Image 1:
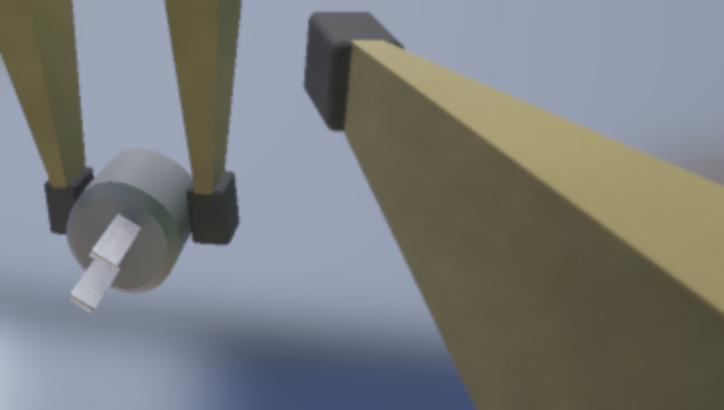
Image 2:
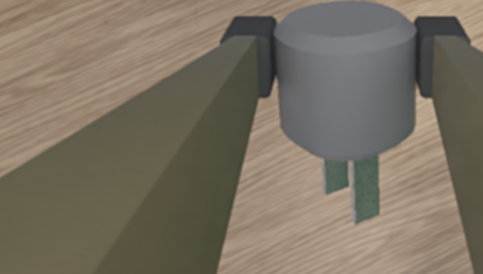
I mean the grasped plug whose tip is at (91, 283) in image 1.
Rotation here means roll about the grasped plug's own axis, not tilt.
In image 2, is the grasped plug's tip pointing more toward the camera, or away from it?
away
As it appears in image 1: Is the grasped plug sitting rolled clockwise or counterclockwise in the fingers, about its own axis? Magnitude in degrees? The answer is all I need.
31° clockwise
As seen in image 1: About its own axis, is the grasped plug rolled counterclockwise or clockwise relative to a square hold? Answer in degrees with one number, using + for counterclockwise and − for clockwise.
-31
